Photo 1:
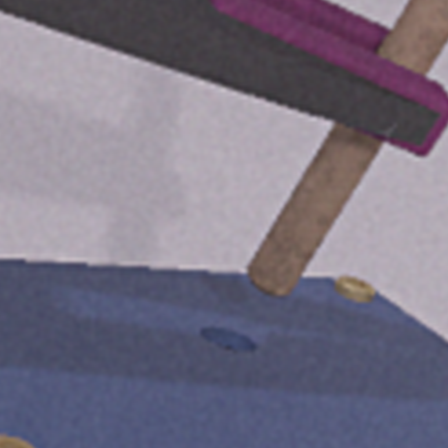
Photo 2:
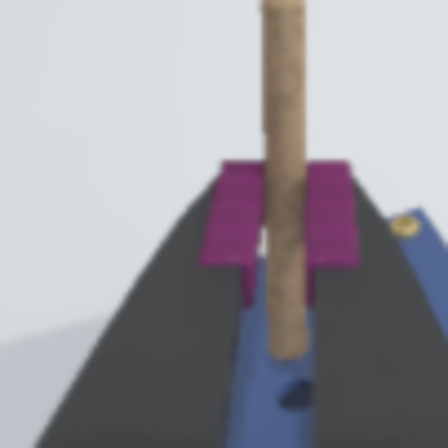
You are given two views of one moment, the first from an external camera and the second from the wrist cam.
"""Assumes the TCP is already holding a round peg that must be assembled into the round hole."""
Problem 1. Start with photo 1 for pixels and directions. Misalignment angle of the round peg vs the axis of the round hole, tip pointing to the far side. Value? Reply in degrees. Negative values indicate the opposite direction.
4
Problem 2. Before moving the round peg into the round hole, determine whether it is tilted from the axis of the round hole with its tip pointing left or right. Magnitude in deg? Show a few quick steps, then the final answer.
Tip at [264, 286]
30 mm back along its center line: [397, 71]
If it were straight, that would be at [341, 43]
The difference has a component of 61.0 px right
At about 8.91 px/mm, that's 61.0 / 8.91 = 6.8 mm
Its tail end leans asin(6.8 / 30) = 13° that way, so its tip points left
Final answer: 13° left
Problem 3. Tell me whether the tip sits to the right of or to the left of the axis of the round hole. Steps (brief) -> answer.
Tip at [264, 286], round hole at [228, 339]
Gap along the axis ≈ 7.2 mm
Pushed straight in, it lands at [247, 341]
Its miss has a component of 18.2 px right
Scale that way ≈ 8.33 px/mm
Offset = 18.2 / 8.33 = 2.2 mm
Final answer: Right
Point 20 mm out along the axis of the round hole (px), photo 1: [277, 182]
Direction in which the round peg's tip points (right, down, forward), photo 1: [-0.46, 0.76, 0.46]
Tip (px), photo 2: [287, 353]
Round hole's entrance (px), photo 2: [296, 395]
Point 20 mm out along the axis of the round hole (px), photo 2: [273, 304]
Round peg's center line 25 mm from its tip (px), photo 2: [285, 211]
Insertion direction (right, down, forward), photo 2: [0.16, 0.87, 0.47]
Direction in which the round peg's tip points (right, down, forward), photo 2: [0.00, 0.95, 0.31]
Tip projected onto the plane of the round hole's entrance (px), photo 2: [295, 384]
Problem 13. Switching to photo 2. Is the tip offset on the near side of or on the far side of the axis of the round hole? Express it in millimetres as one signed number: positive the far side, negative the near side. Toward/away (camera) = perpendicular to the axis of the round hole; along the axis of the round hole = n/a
2.5
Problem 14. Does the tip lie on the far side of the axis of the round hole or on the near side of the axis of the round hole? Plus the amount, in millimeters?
2.5 mm to the far side
